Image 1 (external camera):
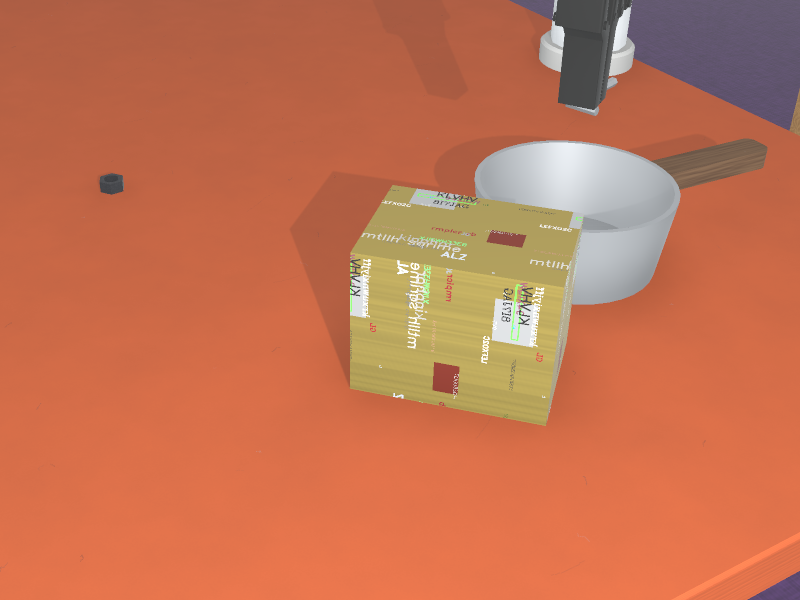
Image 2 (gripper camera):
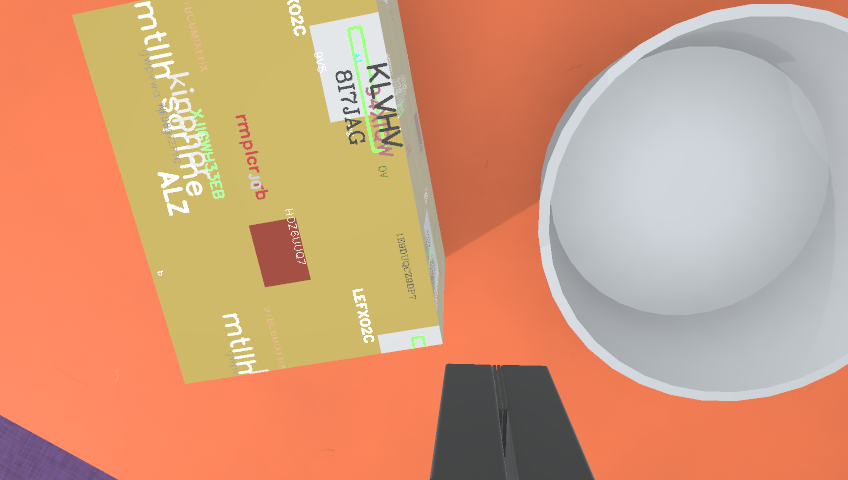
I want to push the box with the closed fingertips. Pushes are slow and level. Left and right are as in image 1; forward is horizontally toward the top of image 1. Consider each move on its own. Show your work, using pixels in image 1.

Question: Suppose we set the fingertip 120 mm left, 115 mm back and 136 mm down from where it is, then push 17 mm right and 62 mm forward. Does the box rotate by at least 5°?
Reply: Center of mass: [466, 301]
Path: [346, 432] to [381, 361]
Looking along the push, its line passes 41 mm left of the center of mass.
Pushing on the left turns it clockwise.
Answer: Yes.

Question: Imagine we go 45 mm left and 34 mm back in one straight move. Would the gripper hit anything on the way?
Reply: Path of the gripper's tip: [581, 99] to [503, 123]
Height above the table: 147 mm to 147 mm
Nothing is in the way.
Answer: No.
